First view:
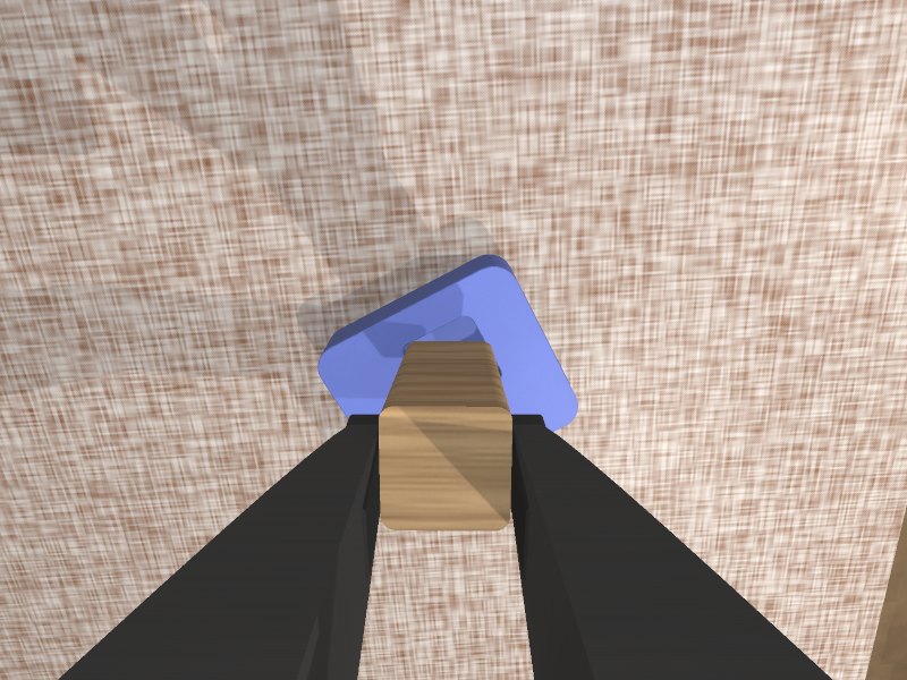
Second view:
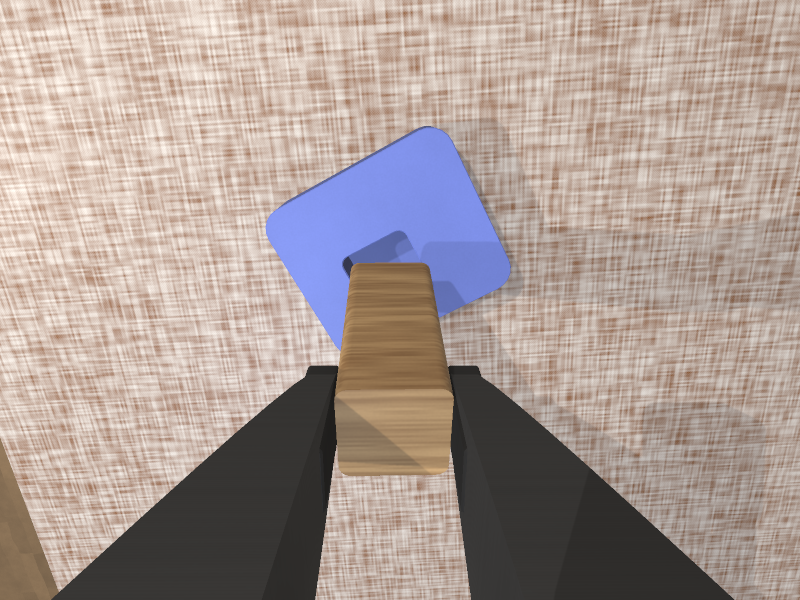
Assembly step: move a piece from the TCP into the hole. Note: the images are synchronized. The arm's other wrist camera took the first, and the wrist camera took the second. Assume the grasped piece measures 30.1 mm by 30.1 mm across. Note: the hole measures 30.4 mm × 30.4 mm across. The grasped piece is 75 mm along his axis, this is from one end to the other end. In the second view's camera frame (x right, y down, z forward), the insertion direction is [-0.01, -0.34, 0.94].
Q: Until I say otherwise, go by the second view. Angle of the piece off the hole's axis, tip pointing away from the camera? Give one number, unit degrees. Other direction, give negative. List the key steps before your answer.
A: If it were straight, the piece would be seen about 20° from end-on
It's seen about 29° from end-on
Its rear end leans 29 - 20 = 9° away from the camera, so its tip points toward the camera
Final answer: -9
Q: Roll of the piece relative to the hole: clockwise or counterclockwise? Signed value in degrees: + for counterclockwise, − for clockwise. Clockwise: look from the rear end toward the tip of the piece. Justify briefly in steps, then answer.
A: Across its tip, its midline runs from (351, 297) to (429, 297)
Matched to the hole, that would run from (357, 313) to (425, 281)
So it's rolled about 28° clockwise
Final answer: -28
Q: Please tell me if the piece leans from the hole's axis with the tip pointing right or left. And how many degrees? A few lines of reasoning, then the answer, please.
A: Tip at (390, 297)
50 mm back along its center line: (392, 376)
If it were straight, that would be at (389, 354)
The difference has a component of 3.7 px right
At about 3.32 px/mm, that's 3.7 / 3.32 = 1.1 mm
Its rear end leans asin(1.1 / 50) = 1° that way, so its tip points left
Final answer: 1° left
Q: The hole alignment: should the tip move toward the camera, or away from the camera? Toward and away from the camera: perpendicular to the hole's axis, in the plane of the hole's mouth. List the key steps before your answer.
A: The second view: tip at (390, 297), hole at (387, 275)
The first view: tip at (449, 382), hole at (452, 363)
Let g be the gap along the axis, d the offset away from the second view's camera, and s the offset to the right in the second view
s ≈ 1.3 mm
In the second view it looks 8.7 mm out along the axis: 0.3 g + 0.95 d - 0.01 s = 8.7
In the first view it looks 6.8 mm out along the axis: 0.38 g - 0.92 d - 0.05 s = 6.8
Solving: g = 22.8 mm, d = 2.0 mm
Final answer: toward
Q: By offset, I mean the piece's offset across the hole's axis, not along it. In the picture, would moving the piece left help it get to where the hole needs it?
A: Yes
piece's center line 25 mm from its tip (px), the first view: (448, 404)
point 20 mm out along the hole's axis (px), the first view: (452, 384)
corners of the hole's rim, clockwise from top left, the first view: (399, 348), (468, 313), (504, 378), (436, 410)
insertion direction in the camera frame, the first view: [-0.01, -0.34, 0.94]
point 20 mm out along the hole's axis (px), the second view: (387, 290)
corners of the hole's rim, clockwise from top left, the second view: (339, 261), (402, 228), (435, 288), (374, 319)
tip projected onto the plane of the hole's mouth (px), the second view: (390, 279)
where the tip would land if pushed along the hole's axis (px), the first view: (449, 358)
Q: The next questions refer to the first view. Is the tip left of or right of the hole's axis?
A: left
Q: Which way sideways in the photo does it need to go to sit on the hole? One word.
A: right
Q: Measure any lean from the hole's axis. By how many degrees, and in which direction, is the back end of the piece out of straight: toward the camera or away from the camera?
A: 9°, toward the camera
